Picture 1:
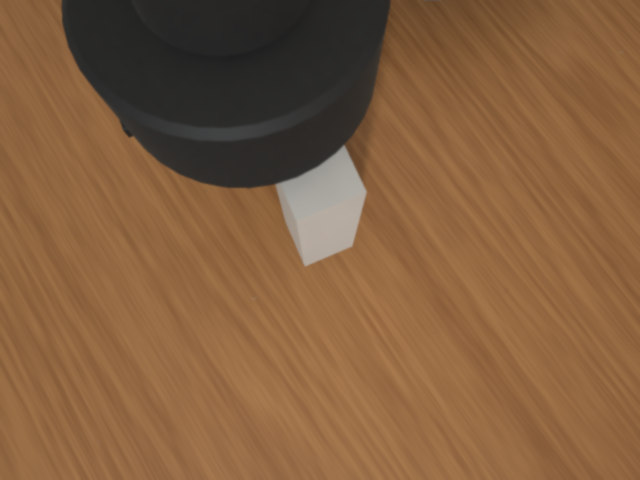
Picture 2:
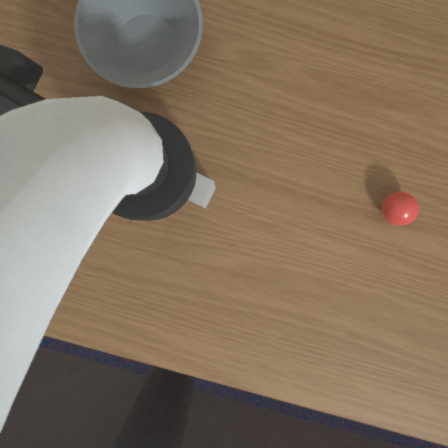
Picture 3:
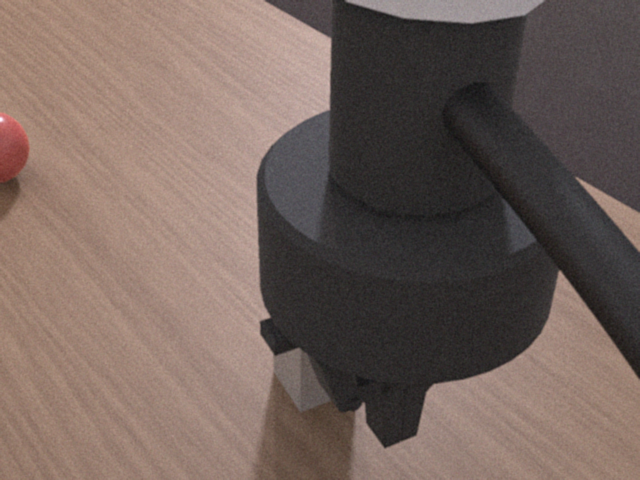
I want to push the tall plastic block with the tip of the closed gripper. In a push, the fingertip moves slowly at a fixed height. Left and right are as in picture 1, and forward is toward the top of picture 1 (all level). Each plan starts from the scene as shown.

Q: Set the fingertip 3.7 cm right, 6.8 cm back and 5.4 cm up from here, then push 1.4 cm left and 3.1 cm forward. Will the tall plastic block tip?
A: Yes

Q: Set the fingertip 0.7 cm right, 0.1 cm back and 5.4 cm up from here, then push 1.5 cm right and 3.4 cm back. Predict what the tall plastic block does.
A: It starts to tip over.

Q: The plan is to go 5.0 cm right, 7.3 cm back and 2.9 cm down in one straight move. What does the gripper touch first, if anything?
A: The tall plastic block

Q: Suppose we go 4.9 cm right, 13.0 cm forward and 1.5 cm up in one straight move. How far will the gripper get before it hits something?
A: About 7.1 cm
